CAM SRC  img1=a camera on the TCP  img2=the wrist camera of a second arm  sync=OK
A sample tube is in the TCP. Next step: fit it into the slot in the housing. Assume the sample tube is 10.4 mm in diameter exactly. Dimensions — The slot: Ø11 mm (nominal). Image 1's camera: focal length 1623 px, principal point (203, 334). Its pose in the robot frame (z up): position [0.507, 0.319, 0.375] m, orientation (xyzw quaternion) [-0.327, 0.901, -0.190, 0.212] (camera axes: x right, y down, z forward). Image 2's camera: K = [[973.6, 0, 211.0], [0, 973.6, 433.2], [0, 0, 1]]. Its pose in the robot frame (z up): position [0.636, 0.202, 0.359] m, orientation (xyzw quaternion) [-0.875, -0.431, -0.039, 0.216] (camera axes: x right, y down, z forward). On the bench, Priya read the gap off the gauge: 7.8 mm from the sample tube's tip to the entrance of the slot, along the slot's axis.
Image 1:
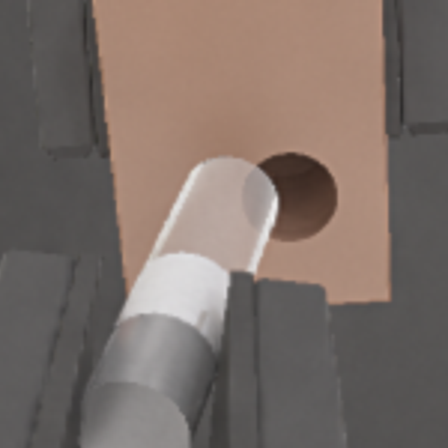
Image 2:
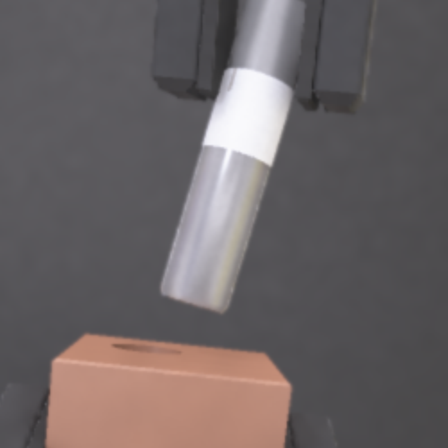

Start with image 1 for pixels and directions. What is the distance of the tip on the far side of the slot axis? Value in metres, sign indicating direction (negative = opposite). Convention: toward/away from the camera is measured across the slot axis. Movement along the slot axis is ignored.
-0.0036
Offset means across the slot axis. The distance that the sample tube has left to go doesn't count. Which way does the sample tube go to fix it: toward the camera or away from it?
Away from the camera, 3.6 mm.
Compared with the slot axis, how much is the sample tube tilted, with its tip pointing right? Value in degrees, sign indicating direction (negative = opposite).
+11
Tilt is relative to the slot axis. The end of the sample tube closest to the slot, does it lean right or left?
It leans right.
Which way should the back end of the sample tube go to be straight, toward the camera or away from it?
Toward the camera, by 4°.
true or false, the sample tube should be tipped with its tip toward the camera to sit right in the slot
false
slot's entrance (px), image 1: (289, 197)
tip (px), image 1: (232, 196)
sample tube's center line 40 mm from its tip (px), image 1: (144, 401)
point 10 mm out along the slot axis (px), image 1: (291, 233)
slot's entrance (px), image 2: (146, 348)
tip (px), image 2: (192, 304)
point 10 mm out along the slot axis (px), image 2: (153, 283)
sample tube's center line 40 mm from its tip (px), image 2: (272, 38)
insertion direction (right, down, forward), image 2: [-0.11, 0.98, 0.18]
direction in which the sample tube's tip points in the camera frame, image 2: [-0.29, 0.95, 0.10]
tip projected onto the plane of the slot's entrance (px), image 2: (186, 355)
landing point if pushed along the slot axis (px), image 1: (232, 169)
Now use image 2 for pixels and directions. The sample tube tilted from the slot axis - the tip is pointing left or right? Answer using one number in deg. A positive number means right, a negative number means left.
-11
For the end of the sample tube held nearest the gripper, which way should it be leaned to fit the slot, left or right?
left
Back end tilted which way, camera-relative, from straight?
Away from the camera.
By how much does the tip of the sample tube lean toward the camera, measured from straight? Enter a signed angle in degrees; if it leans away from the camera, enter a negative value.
4°
